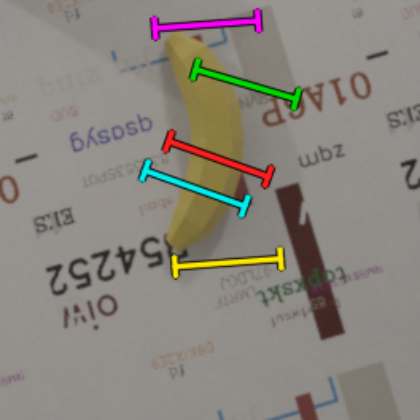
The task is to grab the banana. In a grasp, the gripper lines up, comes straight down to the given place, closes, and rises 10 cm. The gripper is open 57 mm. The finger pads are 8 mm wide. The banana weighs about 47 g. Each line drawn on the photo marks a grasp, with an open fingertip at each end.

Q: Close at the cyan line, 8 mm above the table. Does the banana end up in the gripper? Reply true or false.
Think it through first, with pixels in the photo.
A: Open fingertips: (145, 170) and (244, 206)
Way in: clear.
The fingers overlap it by 16 mm from their tips.
Width at the pads: 27 mm
Once gripped, the pads press on it head-on.
Weight: about 47 g
Center of mass: (206, 139), 30 mm horizontally from the middle of where it's gripped
The pads can hold that.
Answer: true
